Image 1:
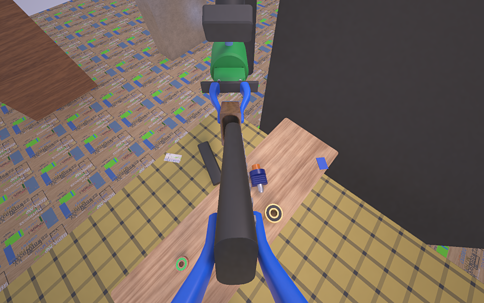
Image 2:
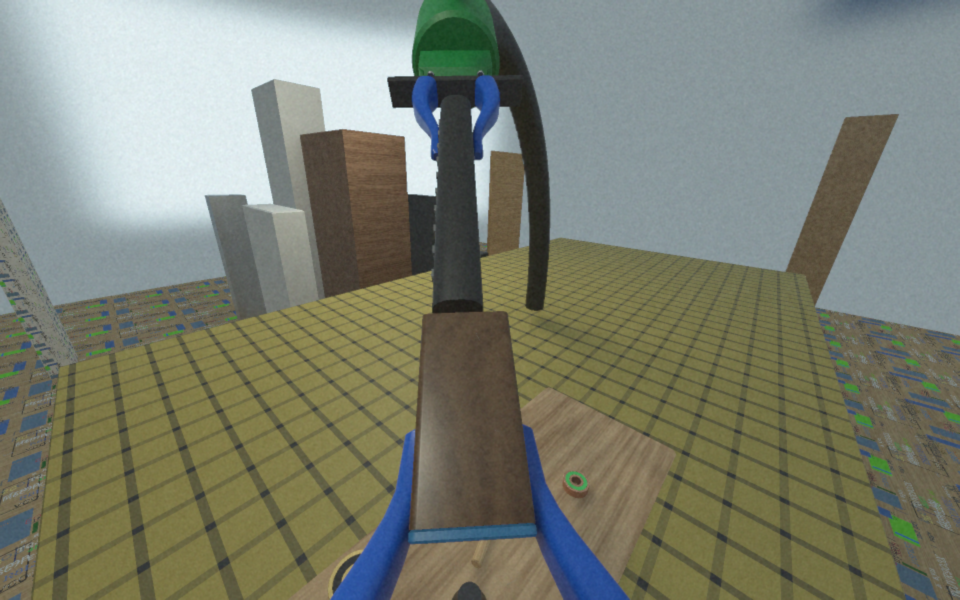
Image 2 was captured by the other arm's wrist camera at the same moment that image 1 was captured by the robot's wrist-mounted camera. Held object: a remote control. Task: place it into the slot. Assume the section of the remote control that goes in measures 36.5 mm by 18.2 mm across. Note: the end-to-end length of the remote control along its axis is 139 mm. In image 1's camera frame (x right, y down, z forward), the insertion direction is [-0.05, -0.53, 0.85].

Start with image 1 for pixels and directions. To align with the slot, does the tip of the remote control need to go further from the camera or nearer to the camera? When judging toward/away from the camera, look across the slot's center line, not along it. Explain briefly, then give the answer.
Image 1: tip at [233, 137], slot at [231, 130]
Image 2: tip at [459, 325], slot at [466, 348]
Let g be the gap along the axis, d the offset away from image 1's camera, and s the offset to the right in image 1
s ≈ 2.3 mm
In image 1 it looks 8.2 mm out along the axis: 0.42 g + 0.91 d - 0.01 s = 8.2
In image 2 it looks 8.6 mm out along the axis: 0.88 g - 0.48 d = 8.6
Solving: g = 11.7 mm, d = 3.6 mm
=> Nearer
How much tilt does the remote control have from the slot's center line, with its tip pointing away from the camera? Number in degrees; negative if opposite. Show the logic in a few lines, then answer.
If it were straight, the remote control would be seen about 27° from end-on
It's seen about 23° from end-on
Its back end leans 27 - 23 = 4° nearer to the camera, so its tip points further from the camera
=> 4
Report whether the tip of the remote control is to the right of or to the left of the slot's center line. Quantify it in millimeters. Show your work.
Tip at [233, 137], slot at [231, 130]
Gap along the axis ≈ 11.7 mm
Pushed straight in, it lands at [232, 132]
Its miss has a component of 1.8 px to the right
Scale that way ≈ 0.8 px/mm
Offset = 1.8 / 0.8 = 2.2 mm
=> Right, 2.2 mm
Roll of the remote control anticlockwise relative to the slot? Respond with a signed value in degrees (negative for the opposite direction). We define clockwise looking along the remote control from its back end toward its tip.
-2
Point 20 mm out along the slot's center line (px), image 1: [231, 137]
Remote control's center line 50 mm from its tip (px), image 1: [233, 158]
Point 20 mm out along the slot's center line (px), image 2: [464, 302]
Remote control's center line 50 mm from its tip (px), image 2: [458, 230]
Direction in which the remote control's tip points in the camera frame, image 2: [0.04, 0.84, -0.55]
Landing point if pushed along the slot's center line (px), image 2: [460, 353]
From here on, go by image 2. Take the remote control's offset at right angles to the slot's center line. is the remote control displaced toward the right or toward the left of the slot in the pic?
toward the left
